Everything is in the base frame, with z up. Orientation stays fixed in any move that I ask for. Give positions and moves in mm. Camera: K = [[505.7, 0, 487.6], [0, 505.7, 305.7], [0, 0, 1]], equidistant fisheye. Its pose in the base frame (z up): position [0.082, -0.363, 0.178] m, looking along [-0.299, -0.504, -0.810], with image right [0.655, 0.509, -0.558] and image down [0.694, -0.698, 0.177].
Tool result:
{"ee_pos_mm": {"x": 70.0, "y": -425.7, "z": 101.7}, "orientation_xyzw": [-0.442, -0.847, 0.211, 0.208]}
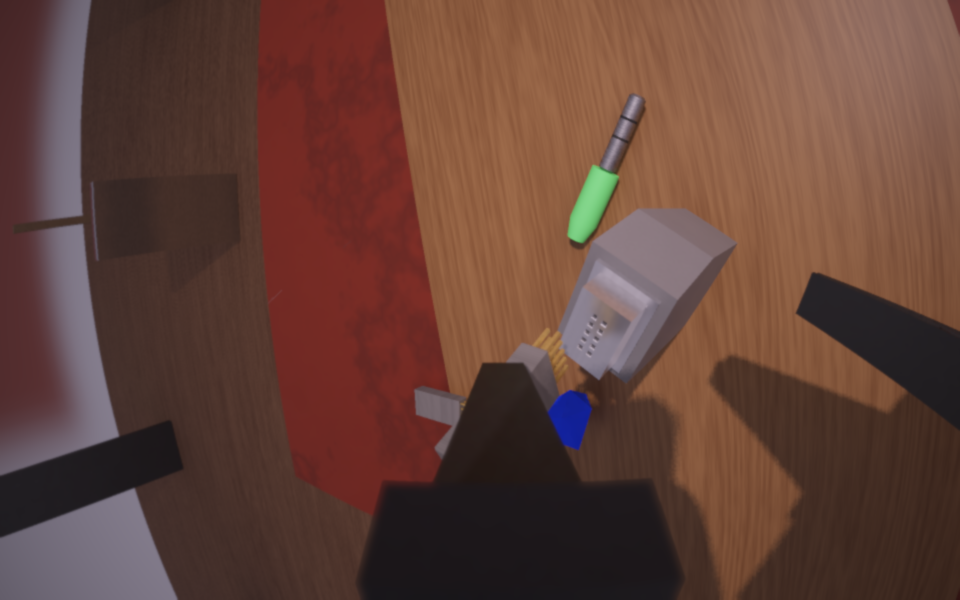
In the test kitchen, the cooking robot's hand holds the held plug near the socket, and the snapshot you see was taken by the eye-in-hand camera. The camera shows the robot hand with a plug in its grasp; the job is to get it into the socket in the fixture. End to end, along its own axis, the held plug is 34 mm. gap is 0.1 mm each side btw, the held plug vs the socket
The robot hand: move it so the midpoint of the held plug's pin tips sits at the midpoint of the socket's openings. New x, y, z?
{"x": 72.6, "y": -421.4, "z": 95.0}
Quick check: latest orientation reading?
[-0.442, -0.847, 0.211, 0.208]
